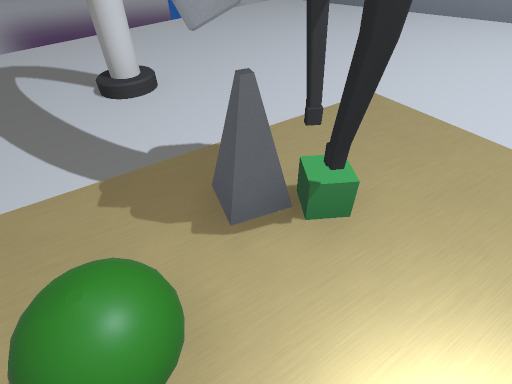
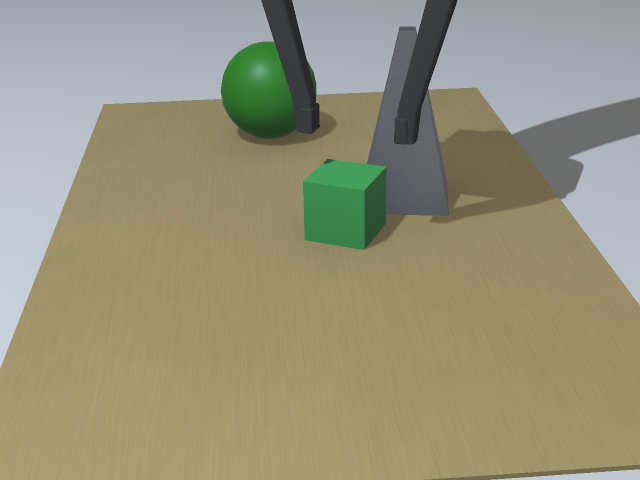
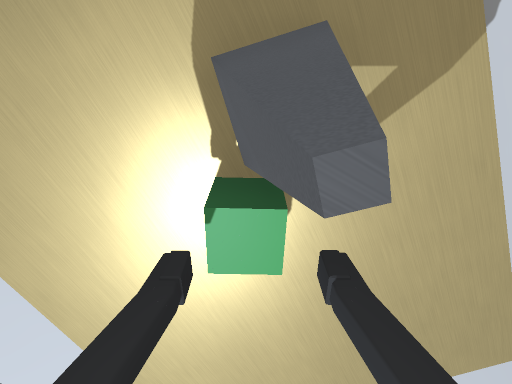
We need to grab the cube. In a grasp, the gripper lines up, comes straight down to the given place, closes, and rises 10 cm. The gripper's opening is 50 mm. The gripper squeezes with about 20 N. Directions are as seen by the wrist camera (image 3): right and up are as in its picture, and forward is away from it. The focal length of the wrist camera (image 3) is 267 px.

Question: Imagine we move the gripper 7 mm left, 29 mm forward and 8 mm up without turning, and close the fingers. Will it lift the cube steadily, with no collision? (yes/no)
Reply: yes

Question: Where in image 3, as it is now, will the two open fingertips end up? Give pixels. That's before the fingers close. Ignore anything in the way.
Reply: [191, 232] and [290, 231]
